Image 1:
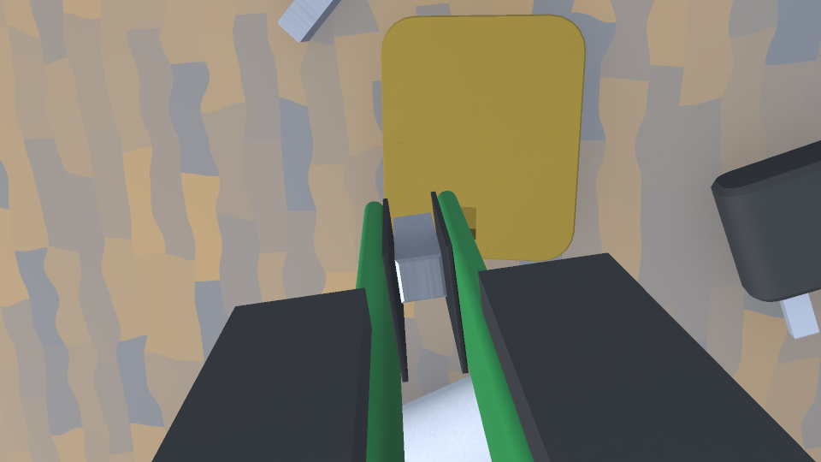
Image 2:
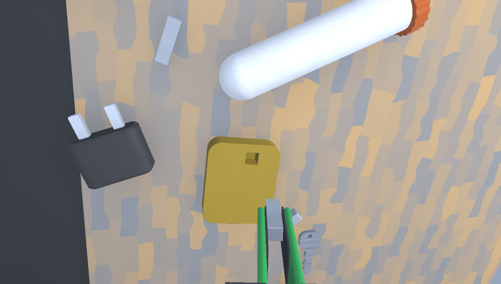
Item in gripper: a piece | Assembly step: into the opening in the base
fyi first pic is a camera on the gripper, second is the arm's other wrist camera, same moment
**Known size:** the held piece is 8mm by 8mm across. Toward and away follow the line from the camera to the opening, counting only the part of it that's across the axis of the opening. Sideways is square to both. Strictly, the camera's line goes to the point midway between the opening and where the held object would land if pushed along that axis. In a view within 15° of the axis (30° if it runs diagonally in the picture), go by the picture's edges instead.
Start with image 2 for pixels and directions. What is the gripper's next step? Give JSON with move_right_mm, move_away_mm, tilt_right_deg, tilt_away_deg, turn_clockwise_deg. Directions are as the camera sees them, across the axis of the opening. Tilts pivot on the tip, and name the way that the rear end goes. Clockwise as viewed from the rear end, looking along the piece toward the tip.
{"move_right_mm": 0.1, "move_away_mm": -11.5, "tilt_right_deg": 10, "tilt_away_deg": 5, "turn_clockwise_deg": 7}
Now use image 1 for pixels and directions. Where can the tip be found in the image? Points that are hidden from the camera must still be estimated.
(414, 232)
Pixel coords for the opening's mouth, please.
(459, 222)
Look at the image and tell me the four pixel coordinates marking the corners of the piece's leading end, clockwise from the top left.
(396, 219), (428, 214), (432, 245), (400, 250)
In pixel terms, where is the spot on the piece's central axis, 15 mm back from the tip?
(417, 255)
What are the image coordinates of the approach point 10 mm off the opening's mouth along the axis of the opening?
(455, 233)
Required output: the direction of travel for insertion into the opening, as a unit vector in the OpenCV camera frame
[0.16, -0.29, 0.94]
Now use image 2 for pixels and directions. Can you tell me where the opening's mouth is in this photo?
(251, 158)
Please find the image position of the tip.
(272, 204)
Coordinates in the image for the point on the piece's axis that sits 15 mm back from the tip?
(273, 219)
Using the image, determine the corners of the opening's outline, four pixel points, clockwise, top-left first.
(246, 152), (259, 152), (257, 164), (244, 164)
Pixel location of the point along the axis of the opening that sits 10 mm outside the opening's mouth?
(254, 164)
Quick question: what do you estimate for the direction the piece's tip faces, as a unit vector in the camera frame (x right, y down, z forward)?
[0.02, -0.33, 0.94]
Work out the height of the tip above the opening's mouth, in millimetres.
43
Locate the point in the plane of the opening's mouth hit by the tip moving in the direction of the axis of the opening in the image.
(257, 171)
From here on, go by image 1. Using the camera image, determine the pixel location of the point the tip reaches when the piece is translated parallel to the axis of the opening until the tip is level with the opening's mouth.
(439, 186)
